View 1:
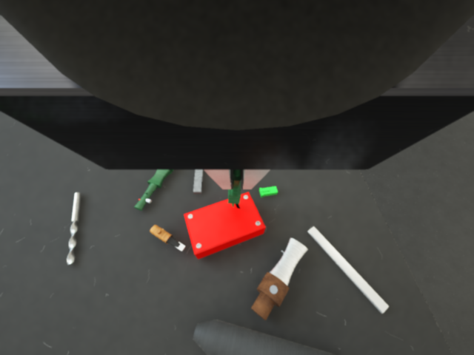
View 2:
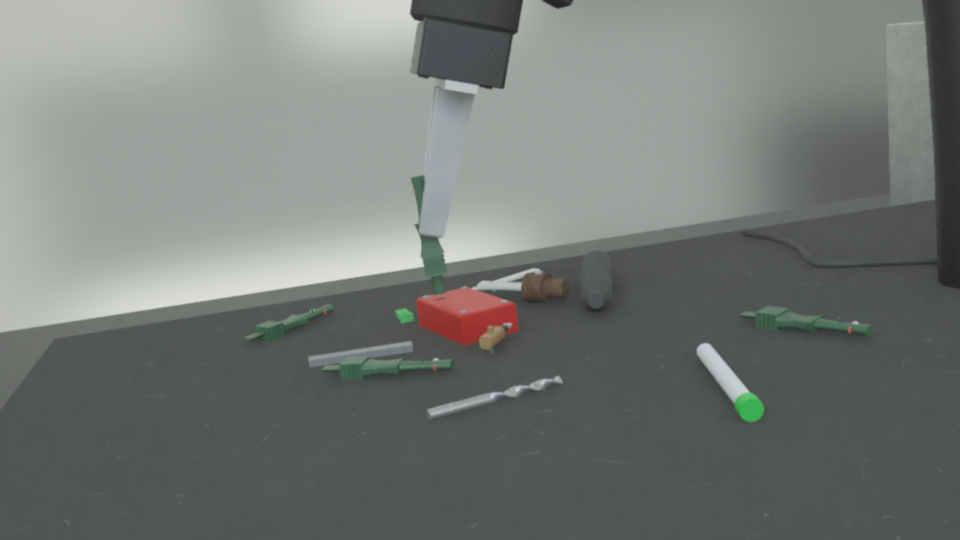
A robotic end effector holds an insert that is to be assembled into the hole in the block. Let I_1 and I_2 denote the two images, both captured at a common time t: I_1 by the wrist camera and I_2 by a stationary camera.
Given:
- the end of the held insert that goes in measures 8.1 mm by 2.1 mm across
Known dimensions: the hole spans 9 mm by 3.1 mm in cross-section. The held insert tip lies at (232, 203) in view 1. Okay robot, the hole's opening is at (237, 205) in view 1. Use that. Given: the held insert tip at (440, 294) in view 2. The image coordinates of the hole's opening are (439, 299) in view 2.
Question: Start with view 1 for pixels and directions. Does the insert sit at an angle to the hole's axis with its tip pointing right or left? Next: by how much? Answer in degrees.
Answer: 5° left

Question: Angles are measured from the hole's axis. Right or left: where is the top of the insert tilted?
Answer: right

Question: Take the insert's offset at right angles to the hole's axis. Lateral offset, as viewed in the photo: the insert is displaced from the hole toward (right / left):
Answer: Left

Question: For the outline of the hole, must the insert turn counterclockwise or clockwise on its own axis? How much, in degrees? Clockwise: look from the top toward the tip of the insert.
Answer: Hard to tell from this view: probably between 4° clockwise and 25° counterclockwise. A closer look or another angle would help.

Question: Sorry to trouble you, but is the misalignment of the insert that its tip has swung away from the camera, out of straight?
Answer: No

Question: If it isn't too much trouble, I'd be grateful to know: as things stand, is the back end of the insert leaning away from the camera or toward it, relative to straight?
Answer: Away

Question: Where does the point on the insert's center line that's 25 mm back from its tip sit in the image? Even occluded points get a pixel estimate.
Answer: (234, 189)

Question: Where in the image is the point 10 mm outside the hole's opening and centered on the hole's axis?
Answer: (237, 200)

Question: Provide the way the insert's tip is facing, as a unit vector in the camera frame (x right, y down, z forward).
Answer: [-0.08, 0.60, 0.80]

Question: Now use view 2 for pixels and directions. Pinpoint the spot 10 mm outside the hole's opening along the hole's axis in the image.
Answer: (437, 285)

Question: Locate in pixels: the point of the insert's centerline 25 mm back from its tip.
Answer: (433, 258)

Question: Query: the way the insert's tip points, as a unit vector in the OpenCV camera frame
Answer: [0.18, 0.97, 0.14]

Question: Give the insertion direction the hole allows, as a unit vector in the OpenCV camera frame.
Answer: [0.11, 0.97, 0.22]

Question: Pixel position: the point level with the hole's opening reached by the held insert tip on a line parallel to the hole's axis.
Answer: (441, 300)

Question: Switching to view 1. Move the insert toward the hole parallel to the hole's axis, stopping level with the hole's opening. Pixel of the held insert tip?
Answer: (232, 205)

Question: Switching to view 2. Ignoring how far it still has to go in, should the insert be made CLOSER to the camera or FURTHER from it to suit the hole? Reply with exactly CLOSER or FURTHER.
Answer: FURTHER

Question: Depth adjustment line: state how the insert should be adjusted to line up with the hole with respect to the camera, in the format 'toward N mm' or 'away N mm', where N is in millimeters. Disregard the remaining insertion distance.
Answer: away 4 mm

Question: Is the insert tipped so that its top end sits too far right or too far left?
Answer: left
